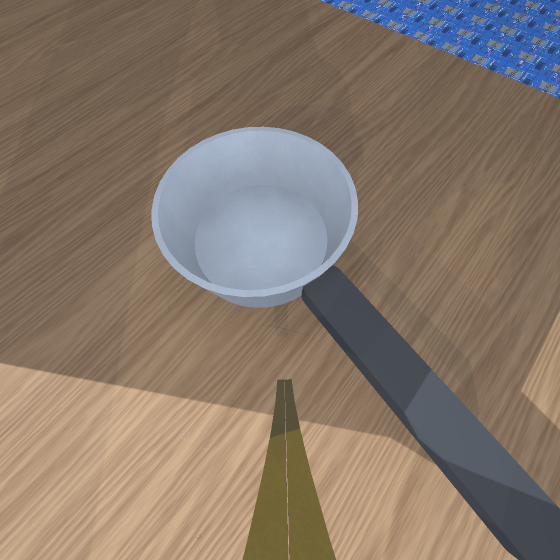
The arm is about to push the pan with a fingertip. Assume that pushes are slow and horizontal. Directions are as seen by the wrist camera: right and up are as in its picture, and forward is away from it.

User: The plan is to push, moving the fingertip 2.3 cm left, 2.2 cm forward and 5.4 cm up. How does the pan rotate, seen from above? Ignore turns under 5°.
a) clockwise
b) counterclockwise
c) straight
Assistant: a

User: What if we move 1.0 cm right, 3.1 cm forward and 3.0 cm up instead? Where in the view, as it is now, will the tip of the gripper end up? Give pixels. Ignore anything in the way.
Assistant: (300, 317)
